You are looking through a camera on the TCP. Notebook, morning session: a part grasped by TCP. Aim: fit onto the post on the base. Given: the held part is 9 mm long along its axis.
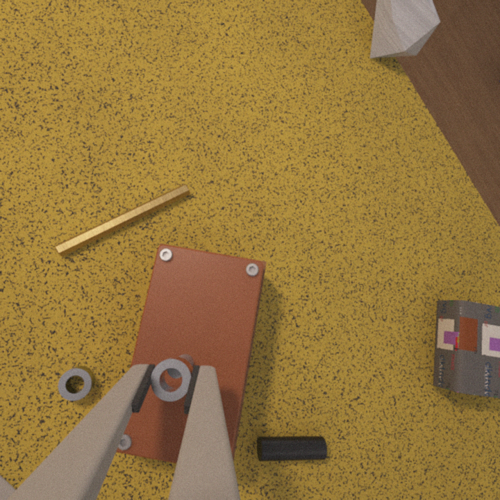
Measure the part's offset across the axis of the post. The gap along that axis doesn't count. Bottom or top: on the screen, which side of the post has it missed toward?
bottom
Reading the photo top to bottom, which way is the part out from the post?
Toward the bottom
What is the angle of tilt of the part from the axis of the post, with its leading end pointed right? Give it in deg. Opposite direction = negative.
0
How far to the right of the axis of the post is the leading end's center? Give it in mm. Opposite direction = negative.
0
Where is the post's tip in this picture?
(176, 368)
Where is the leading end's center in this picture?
(175, 376)
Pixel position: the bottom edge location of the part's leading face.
(174, 396)
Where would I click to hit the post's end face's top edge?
(176, 358)
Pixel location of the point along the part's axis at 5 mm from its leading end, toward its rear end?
(173, 378)
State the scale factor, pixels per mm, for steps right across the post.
2.4
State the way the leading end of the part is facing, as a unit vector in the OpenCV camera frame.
[-0.01, 0.20, 0.98]
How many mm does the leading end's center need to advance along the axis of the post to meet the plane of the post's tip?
Unclear from nearly end-on: roughly 0 to 9 mm. A look from the side would help.
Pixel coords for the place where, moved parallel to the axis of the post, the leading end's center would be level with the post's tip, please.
(175, 376)
